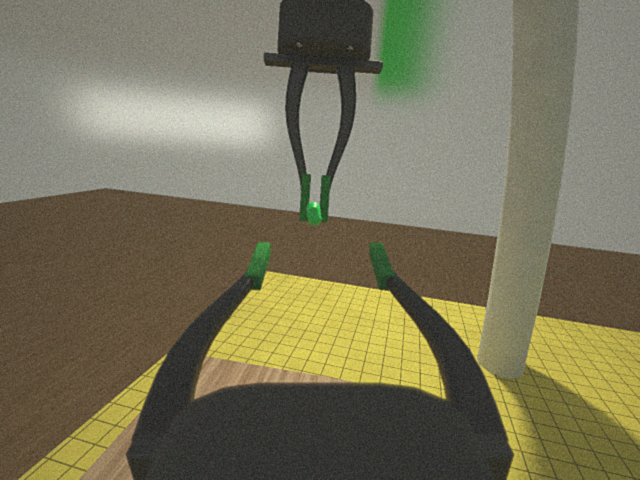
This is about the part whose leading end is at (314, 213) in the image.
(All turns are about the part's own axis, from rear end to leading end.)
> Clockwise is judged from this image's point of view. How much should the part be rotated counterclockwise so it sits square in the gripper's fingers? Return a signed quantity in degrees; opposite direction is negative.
-11
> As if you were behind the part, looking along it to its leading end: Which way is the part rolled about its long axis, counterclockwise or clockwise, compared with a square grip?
Clockwise
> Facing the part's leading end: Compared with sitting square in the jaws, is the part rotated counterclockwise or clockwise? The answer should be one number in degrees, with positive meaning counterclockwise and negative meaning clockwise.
11
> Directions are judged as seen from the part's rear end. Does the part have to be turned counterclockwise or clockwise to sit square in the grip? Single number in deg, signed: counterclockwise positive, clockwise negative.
11
